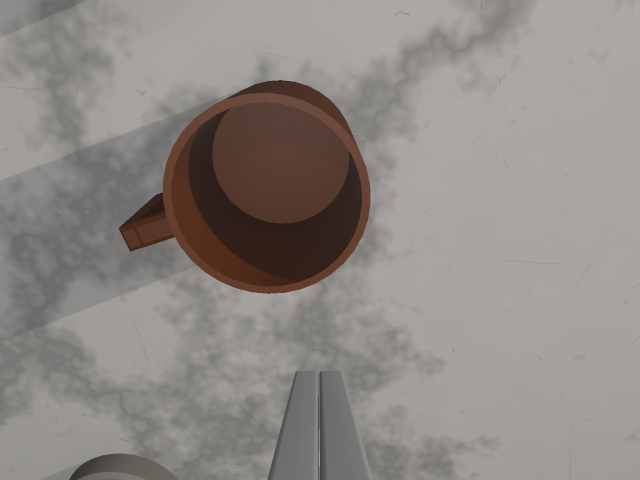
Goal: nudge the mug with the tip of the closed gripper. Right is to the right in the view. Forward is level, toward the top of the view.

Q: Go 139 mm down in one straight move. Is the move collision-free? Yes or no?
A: No
